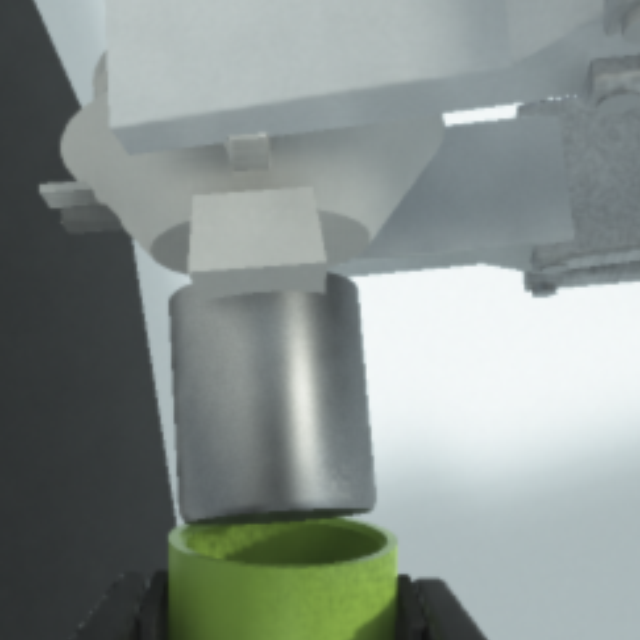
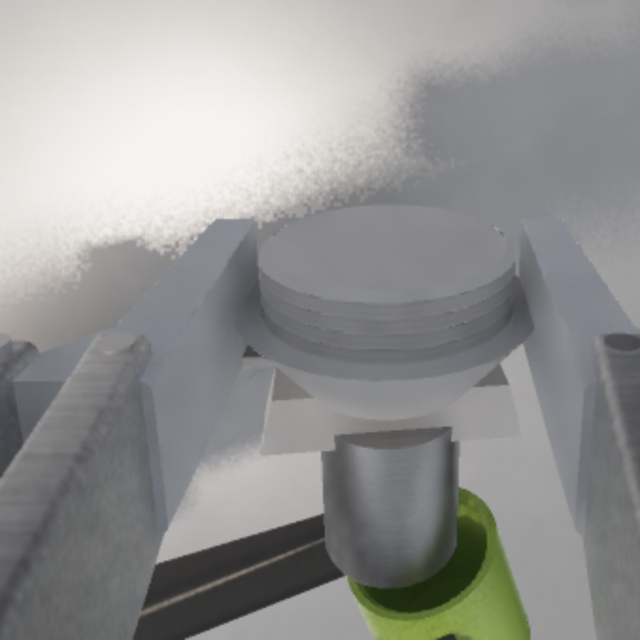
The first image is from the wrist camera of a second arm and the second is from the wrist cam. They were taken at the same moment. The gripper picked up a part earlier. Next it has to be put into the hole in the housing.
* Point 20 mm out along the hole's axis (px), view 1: (285, 393)
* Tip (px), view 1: (278, 517)
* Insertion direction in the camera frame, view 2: [0.27, 0.88, 0.40]
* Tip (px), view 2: (391, 538)
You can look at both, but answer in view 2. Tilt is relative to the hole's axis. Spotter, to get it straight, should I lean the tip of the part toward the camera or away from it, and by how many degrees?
Away from the camera, 2°
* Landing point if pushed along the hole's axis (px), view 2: (397, 551)
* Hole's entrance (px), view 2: (421, 546)
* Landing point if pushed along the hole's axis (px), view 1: (278, 545)
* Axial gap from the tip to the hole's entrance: 3.9 mm
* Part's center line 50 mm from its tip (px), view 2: (388, 311)
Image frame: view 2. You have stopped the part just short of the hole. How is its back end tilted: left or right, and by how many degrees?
Right, 17°
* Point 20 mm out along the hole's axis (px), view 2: (392, 474)
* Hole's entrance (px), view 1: (283, 536)
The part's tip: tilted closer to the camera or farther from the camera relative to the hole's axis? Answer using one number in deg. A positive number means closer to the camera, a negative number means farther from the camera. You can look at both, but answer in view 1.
+17
